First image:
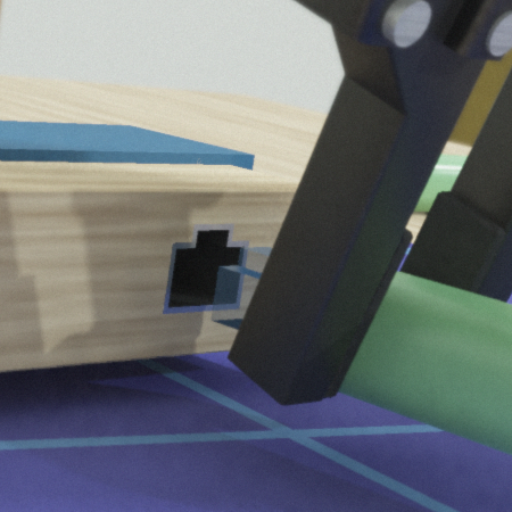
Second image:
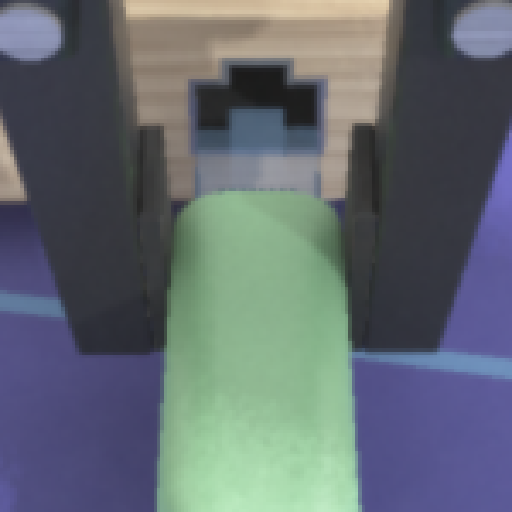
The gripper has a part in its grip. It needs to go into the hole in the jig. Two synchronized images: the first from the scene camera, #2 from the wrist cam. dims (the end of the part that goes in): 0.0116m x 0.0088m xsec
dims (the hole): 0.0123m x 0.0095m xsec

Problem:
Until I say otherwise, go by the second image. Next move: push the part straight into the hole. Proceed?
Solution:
Yes. It's lined up and straight, so slide it straight in.
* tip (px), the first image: (246, 291)
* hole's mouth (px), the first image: (206, 276)
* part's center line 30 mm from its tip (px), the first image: (449, 357)
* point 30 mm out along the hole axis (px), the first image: (401, 337)
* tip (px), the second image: (257, 157)
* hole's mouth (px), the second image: (257, 117)
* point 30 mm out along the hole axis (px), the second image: (257, 305)
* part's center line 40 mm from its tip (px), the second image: (257, 444)
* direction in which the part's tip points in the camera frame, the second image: [0.01, -0.75, 0.67]
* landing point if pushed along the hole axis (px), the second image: (257, 119)
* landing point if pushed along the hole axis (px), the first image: (206, 278)
